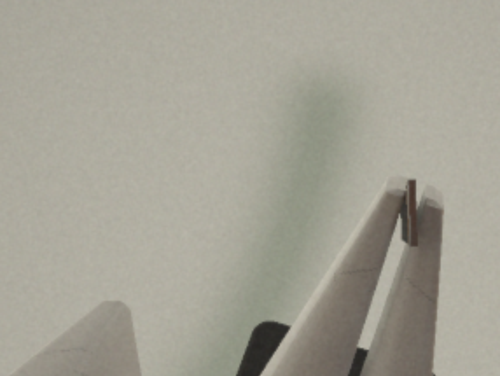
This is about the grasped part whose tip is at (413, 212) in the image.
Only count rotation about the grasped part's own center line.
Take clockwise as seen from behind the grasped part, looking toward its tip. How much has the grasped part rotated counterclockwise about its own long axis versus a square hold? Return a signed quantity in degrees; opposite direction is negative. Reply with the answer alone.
-19
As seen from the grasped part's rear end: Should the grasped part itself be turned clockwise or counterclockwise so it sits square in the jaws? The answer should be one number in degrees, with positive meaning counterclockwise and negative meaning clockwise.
+19
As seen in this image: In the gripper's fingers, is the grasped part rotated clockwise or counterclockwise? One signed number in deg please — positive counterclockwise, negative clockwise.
+19
